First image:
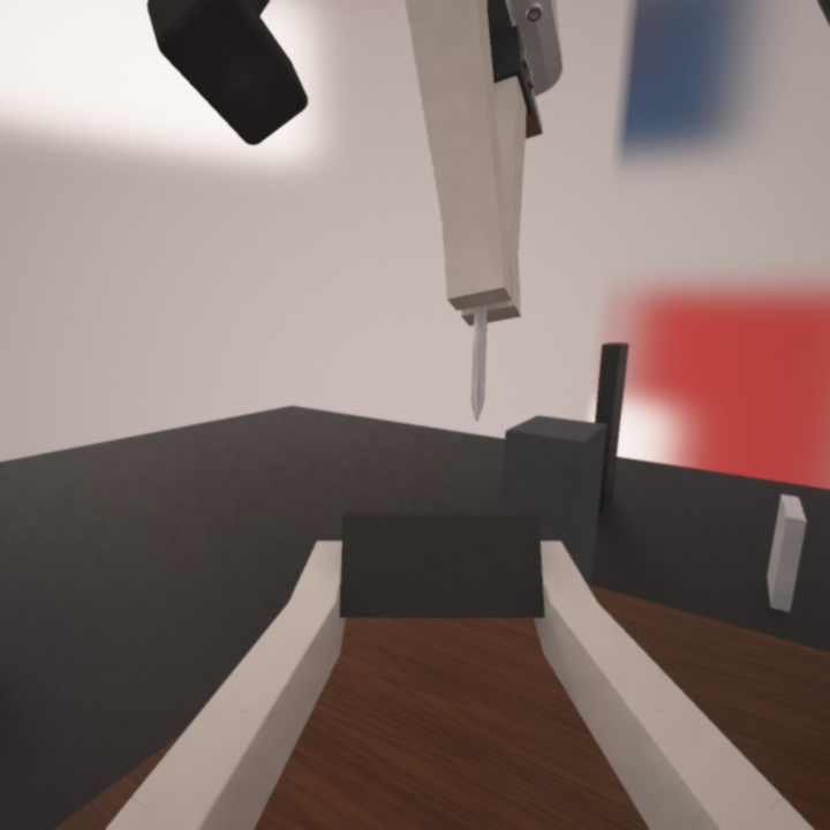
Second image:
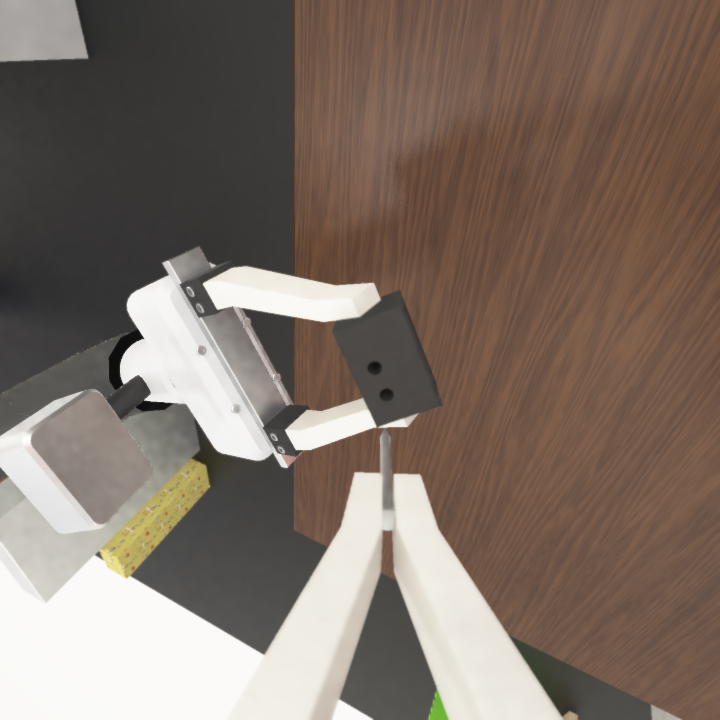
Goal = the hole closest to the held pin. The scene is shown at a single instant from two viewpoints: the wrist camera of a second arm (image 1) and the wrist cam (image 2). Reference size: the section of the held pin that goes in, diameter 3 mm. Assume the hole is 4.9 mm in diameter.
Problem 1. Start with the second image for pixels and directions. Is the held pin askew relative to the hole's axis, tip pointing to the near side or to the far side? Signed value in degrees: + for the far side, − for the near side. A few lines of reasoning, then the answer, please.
Tip at x=384, y=428
30 mm back along its center line: x=387, y=502
If it were straight, that would be at x=387, y=495
The difference has a component of 6.6 px to the far side
At about 3.3 px/mm, that's 6.6 / 3.3 = 2.0 mm
Its back end leans asin(2.0 / 30) = 4° that way, so its tip points to the near side
Answer: -4

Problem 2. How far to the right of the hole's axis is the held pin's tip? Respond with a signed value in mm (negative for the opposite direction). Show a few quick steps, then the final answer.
Tip at x=384, y=428, hole at x=386, y=395
Gap along the axis ≈ 20.0 mm
Pushed straight in, it lands at x=383, y=397
Its miss has a component of 2.9 px left
Scale that way ≈ 2.93 px/mm
Offset = 2.9 / 2.93 = 1.0 mm
Answer: -1.0

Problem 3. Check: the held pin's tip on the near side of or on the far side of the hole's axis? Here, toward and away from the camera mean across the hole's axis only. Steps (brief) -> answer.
The second image: tip at x=384, y=428, hole at x=386, y=395
The first image: tip at x=476, y=421, hole at x=476, y=513
Let g be the gap along the axis, d the offset away from the second image's camera, and s the offset to the right in the second image
s ≈ -1.0 mm
In the second image it looks 10.1 mm out along the axis: 0.47 g + 0.88 d + 0.01 s = 10.1
In the first image it looks 20.1 mm out along the axis: 1.0 g + 0.01 d - 0.05 s = 20.1
Solving: g = 20.0 mm, d = 0.8 mm
Answer: far side
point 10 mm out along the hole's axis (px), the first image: x=475, y=467
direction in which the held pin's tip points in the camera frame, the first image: [-0.06, 0.97, -0.22]
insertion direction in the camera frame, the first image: [0.00, 0.97, -0.24]
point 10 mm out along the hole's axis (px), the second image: x=387, y=409
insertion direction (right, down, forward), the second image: [0.03, -0.40, 0.92]
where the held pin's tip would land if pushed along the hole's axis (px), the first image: x=479, y=513
